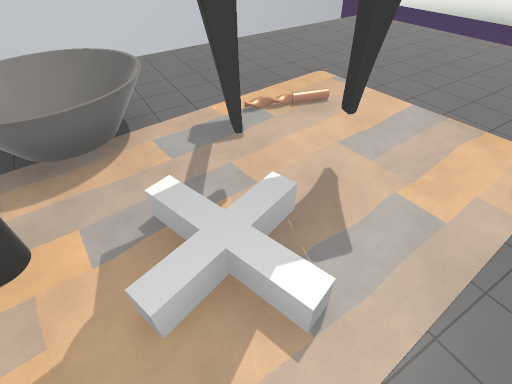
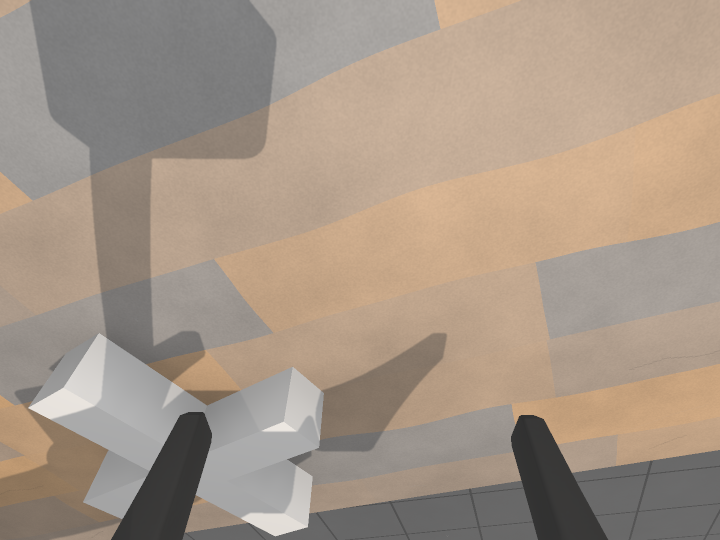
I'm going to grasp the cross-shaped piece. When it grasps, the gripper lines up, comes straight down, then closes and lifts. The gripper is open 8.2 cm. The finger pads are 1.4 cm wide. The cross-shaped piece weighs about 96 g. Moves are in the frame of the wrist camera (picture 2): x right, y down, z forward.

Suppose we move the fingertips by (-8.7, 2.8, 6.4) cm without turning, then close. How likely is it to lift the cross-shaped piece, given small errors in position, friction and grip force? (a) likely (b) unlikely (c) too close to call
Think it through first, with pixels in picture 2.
Open fingertips: (52, 437) and (249, 439)
Their height above the table: 1.1 cm
Way in: a finger hits the cross-shaped piece at (244, 473).
Answer: b
